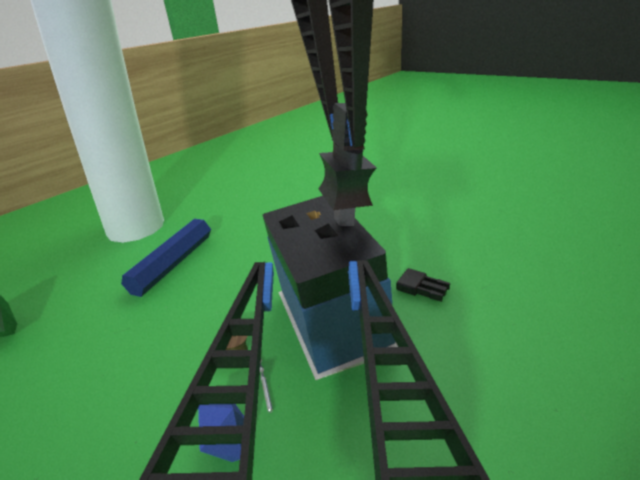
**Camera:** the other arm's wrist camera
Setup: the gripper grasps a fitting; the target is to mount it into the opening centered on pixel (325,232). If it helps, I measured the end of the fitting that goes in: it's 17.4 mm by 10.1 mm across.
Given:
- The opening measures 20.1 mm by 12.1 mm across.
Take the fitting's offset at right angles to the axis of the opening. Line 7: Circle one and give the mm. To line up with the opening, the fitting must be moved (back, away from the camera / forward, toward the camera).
Forward, toward the camera, 7.5 mm

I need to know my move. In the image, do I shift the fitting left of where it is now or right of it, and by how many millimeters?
Left of it, 13.4 mm

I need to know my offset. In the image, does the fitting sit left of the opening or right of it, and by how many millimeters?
Right of it, 13.4 mm

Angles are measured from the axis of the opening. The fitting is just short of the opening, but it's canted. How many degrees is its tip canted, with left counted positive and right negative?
+10°

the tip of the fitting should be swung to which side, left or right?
right
